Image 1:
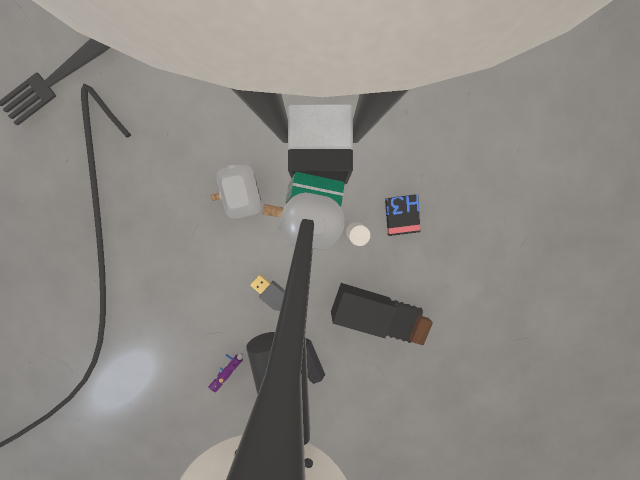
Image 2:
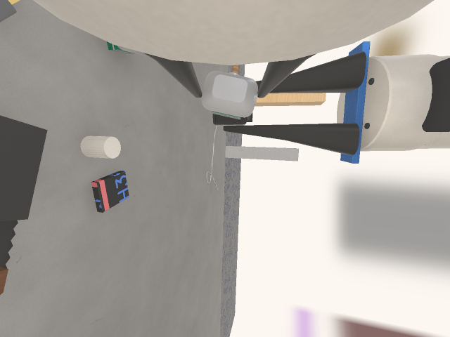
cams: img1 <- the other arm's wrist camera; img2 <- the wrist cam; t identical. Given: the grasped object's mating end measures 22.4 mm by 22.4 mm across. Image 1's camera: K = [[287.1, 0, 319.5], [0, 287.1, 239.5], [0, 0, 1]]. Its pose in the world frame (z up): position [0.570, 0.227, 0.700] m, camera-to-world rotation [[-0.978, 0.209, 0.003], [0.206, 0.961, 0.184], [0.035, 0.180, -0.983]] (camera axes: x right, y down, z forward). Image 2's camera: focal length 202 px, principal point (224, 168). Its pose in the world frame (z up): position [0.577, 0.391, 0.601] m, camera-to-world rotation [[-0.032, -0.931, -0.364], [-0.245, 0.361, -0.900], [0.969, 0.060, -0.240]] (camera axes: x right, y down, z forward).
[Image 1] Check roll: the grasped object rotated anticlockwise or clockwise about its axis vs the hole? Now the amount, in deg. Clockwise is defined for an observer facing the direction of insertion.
clockwise, 13°
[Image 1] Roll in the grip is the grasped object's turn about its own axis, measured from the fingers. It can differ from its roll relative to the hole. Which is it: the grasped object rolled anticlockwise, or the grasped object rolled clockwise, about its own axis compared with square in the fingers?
clockwise
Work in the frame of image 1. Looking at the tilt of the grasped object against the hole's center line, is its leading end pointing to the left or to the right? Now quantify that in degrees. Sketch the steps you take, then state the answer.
Leading end at (315, 182)
10 mm back along its center line: (311, 202)
If it were straight, that would be at (315, 203)
The difference has a component of 3.2 px to the left
At about 2.13 px/mm, that's 3.2 / 2.13 = 1.5 mm
Its rear end leans asin(1.5 / 10) = 9° that way, so its leading end points to the right
So: right, 9°
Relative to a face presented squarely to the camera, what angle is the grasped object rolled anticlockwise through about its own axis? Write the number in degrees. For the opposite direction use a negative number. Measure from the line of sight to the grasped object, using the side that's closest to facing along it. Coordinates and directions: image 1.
-10
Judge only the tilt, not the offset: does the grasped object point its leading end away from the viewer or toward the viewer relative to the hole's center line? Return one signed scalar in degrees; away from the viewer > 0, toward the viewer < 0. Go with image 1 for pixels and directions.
1
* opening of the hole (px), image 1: (320, 177)
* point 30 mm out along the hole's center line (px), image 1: (320, 241)
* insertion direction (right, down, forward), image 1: [0.00, -1.00, 0.03]
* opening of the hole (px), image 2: (229, 106)
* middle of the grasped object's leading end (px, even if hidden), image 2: (229, 103)
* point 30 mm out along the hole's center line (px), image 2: (228, 100)
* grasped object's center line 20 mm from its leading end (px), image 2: (229, 94)
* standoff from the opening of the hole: 1.9 mm
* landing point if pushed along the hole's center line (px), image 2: (229, 103)
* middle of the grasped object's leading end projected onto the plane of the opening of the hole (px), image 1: (315, 177)
